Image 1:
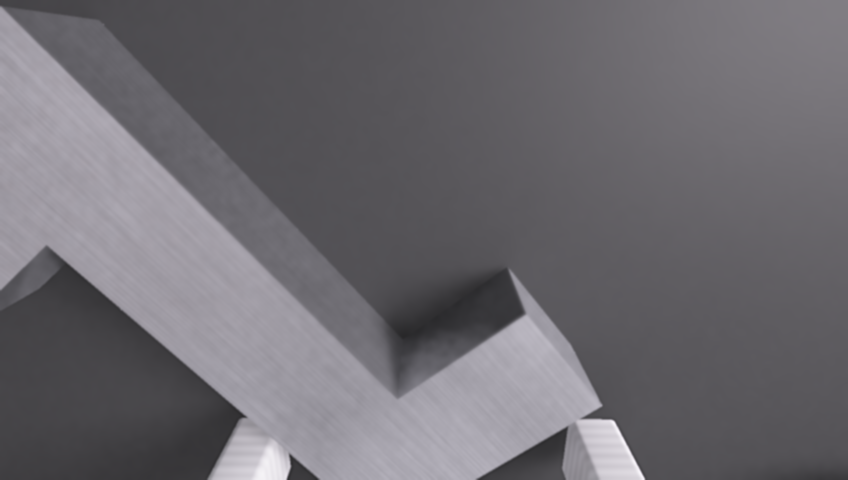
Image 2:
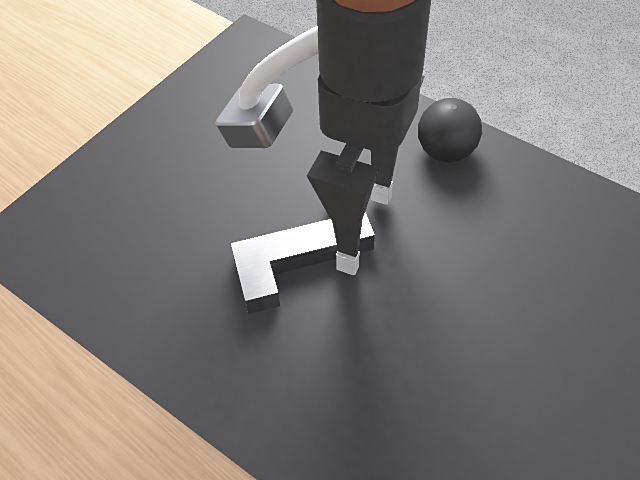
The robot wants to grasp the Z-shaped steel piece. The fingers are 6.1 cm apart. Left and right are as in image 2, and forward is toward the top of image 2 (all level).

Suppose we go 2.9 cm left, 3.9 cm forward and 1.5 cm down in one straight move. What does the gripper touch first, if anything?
The Z-shaped steel piece
